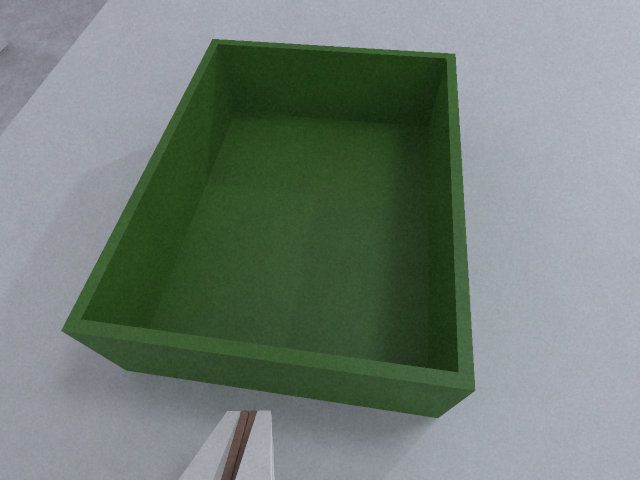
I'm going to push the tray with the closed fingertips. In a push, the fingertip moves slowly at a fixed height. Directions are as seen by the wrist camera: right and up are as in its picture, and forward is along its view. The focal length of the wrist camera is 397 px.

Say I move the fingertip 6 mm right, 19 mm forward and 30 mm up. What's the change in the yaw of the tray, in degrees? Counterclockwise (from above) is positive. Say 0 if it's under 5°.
0

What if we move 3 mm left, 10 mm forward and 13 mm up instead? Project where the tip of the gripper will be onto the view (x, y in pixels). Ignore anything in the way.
(247, 374)

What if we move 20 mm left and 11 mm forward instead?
(192, 416)

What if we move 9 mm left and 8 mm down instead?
(217, 464)

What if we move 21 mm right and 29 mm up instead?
(329, 326)

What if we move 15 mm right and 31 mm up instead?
(306, 321)
